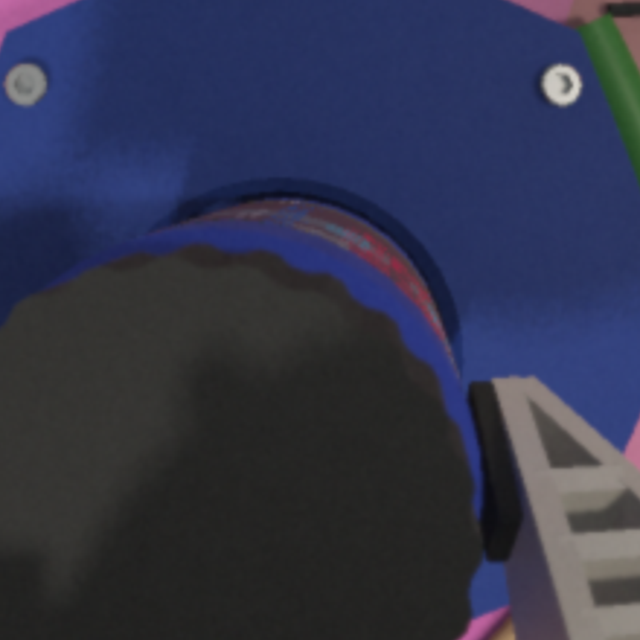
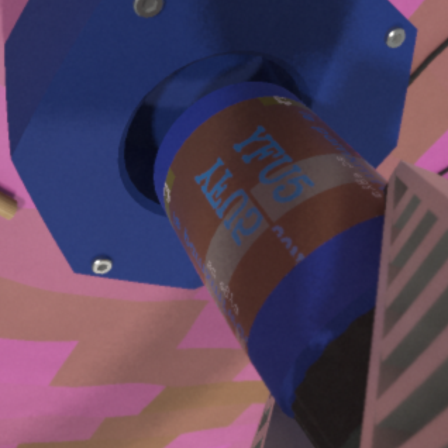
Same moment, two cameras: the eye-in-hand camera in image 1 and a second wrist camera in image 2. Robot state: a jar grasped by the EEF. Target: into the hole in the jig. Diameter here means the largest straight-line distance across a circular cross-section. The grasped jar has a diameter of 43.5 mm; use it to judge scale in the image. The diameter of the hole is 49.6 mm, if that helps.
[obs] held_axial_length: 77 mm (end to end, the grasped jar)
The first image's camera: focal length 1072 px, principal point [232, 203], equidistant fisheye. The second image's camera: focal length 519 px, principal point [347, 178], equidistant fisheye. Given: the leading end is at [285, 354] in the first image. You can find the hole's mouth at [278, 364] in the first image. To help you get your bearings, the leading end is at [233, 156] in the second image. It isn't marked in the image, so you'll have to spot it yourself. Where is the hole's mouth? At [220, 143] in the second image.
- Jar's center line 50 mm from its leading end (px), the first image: [236, 449]
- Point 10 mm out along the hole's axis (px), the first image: [279, 378]
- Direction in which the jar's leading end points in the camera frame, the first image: [0.14, -0.04, 0.99]
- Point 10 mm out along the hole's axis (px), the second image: [235, 168]
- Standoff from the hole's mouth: 4 mm
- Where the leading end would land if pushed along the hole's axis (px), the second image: [227, 146]
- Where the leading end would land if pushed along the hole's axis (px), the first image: [285, 348]
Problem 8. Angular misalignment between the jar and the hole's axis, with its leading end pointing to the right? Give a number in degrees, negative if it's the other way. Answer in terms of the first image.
6.5
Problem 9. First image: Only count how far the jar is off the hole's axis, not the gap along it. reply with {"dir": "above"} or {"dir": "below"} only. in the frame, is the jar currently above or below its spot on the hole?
{"dir": "above"}
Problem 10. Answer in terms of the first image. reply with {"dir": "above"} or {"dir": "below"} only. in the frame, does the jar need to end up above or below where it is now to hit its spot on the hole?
{"dir": "below"}
